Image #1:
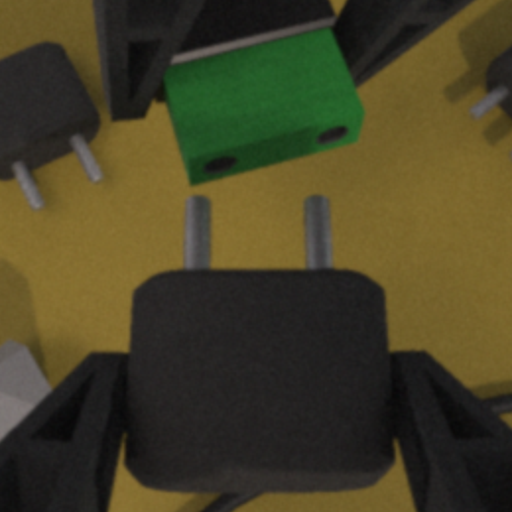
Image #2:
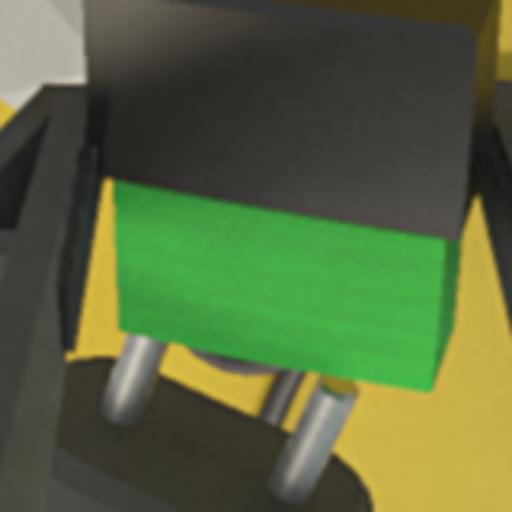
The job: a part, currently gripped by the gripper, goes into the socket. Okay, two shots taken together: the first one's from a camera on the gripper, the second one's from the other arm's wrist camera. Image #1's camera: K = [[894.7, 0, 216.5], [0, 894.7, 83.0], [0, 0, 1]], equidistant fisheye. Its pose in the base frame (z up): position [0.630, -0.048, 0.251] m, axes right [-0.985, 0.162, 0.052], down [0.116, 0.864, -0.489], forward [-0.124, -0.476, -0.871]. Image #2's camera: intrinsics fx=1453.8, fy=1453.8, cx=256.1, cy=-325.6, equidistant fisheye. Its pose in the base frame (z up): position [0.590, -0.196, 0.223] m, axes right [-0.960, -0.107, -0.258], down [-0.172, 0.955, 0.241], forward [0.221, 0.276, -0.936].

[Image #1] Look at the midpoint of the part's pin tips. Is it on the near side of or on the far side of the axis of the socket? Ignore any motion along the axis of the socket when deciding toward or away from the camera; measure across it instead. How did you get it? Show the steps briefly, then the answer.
Image #1: tip at (257, 199), socket at (276, 150)
Image #2: tip at (250, 343), socket at (287, 332)
Let g be the gap along the axis, d the offset away from image #1's camera, and s the offset to the right in image #1
s ≈ -5.5 mm
In image #1 it looks 6.4 mm out along the axis: 0.91 g + 0.42 d + 0.01 s = 6.4
In image #2 it looks 1.2 mm out along the axis: 0.8 g - 0.54 d + 0.27 s = 1.2
Solving: g = 5.6 mm, d = 3.3 mm
=> Far side

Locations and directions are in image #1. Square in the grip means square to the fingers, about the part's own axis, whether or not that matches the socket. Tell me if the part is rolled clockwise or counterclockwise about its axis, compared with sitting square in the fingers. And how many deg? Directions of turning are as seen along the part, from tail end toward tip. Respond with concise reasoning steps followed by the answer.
Across its tip, its midline runs from (185, 199) to (329, 199)
Square in the fingers, that would run from (185, 199) to (329, 199)
So it's rolled about 0°
=> 0°

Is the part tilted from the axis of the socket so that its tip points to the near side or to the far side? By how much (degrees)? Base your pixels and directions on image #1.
7° to the far side

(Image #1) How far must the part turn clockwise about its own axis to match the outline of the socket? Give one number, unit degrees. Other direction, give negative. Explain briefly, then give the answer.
Across its tip, its midline runs from (185, 199) to (329, 199)
Matched to the socket, that would run from (185, 199) to (329, 199)
So it's rolled about 0°
=> 0

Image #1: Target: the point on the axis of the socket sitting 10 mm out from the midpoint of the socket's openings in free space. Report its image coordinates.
(296, 205)

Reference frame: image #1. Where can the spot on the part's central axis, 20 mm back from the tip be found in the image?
(258, 316)

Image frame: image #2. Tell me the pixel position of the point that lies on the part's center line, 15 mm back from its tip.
(206, 446)

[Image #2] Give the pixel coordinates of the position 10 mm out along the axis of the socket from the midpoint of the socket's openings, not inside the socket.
(284, 413)

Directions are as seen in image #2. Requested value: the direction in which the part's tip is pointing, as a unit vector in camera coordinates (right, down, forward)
[0.30, -0.93, -0.22]

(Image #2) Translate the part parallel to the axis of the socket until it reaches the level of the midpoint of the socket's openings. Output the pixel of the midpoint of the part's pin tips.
(251, 297)

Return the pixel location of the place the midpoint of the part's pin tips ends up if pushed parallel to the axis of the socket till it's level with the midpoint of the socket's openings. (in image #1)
(247, 169)
